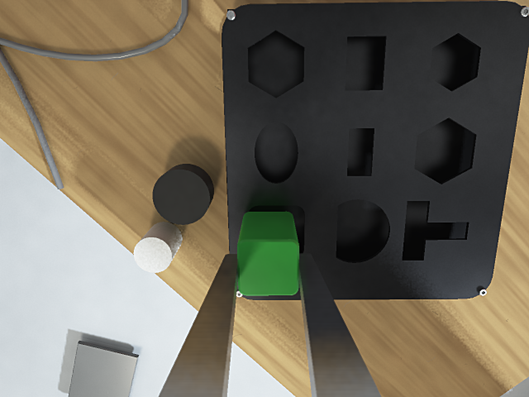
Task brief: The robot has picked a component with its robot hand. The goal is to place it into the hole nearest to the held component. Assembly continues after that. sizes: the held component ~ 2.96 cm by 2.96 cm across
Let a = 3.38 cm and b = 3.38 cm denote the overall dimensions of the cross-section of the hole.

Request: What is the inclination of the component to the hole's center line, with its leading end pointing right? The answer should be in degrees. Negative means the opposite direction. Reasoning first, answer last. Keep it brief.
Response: Leading end at (268, 234)
30 mm back along its center line: (268, 255)
If it were straight, that would be at (268, 255)
The difference has a component of 0.3 px left
At about 1.92 px/mm, that's 0.3 / 1.92 = 0.2 mm
Its tail end leans asin(0.2 / 30) = 0° that way
Answer: 0

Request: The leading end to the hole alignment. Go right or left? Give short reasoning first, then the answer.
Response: Leading end at (268, 234), hole at (276, 232)
Gap along the axis ≈ 1.1 mm
Pushed straight in, it lands at (268, 234)
Its miss has a component of 8.2 px left
Scale that way ≈ 1.66 px/mm
Offset = 8.2 / 1.66 = 4.9 mm
Answer: right

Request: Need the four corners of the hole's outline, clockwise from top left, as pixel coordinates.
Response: (247, 205), (305, 205), (304, 258), (248, 258)

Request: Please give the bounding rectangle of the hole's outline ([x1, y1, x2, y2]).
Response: [247, 205, 305, 258]
